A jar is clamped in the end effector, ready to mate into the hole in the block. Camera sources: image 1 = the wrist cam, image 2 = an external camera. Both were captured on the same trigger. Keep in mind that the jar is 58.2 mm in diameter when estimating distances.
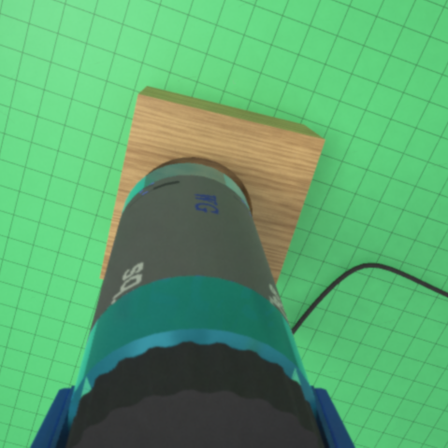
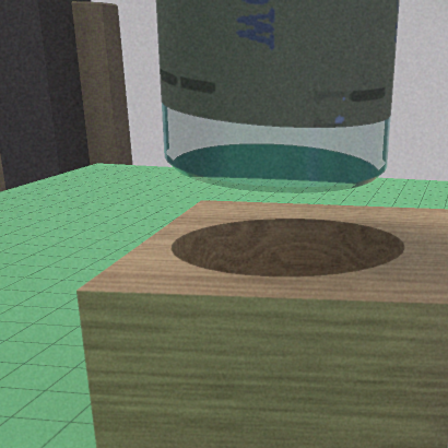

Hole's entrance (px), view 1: (191, 216)
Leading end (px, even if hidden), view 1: (185, 220)
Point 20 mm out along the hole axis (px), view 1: (191, 232)
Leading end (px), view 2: (278, 165)
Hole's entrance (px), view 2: (290, 243)
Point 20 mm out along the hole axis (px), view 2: (289, 169)
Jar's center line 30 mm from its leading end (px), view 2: (279, 46)
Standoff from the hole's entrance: 20.0 mm
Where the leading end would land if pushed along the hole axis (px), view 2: (280, 238)
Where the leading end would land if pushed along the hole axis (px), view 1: (186, 205)
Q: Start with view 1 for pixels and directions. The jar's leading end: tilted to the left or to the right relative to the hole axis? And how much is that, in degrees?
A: Left, 2°
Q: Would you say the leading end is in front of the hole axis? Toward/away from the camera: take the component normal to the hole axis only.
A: Yes
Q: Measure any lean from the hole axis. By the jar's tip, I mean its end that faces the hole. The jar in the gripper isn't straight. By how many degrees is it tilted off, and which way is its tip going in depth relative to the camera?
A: 5°, tip toward the camera
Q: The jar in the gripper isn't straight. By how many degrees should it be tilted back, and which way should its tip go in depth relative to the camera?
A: 5°, tip away from the camera
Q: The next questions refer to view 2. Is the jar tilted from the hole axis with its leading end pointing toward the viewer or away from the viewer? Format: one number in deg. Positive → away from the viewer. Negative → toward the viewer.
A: 5
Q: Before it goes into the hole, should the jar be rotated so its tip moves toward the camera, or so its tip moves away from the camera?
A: It should be rotated so its tip moves toward the camera.
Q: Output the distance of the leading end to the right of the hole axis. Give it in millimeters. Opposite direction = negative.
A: -2.8
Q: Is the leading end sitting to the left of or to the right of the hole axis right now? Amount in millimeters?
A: Left, 2.8 mm
